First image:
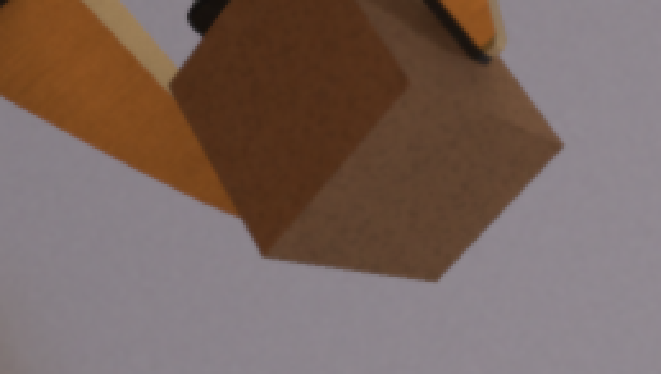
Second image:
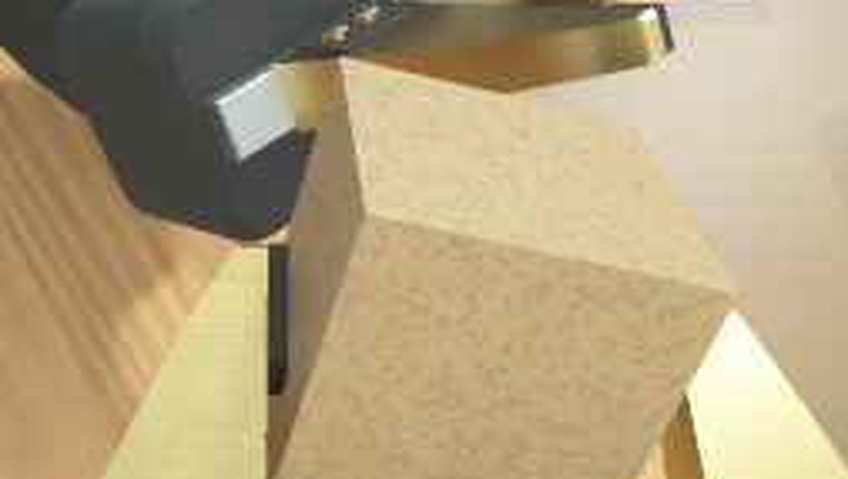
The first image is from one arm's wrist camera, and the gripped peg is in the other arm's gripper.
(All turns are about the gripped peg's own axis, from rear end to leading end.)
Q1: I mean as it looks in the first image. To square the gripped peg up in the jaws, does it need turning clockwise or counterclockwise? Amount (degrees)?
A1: 11.6° clockwise
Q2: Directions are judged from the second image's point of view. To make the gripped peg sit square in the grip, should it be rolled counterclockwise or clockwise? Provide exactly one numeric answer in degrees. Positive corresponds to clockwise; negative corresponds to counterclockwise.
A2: -11.6
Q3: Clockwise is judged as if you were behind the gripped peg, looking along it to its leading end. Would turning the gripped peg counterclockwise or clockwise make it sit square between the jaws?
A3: Counterclockwise
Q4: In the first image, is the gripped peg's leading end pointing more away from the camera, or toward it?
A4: Toward
